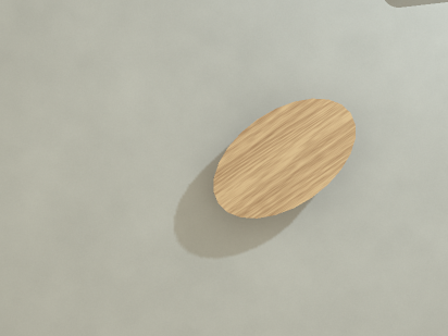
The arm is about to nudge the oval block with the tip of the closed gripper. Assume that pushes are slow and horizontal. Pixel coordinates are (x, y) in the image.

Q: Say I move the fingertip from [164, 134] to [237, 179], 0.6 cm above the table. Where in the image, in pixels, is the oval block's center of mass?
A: [283, 159]

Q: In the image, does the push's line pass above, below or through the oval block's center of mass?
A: Below it

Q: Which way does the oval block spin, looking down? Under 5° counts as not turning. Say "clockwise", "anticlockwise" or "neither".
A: anticlockwise
